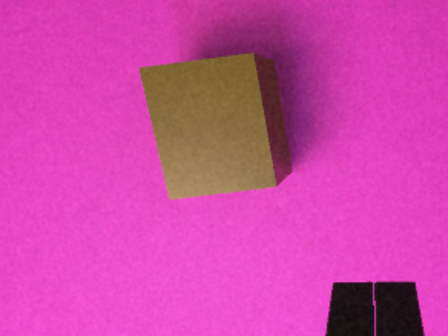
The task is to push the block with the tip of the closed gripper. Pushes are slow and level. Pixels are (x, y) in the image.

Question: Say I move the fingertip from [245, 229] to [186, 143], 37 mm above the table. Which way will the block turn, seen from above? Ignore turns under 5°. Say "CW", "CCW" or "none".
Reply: CW
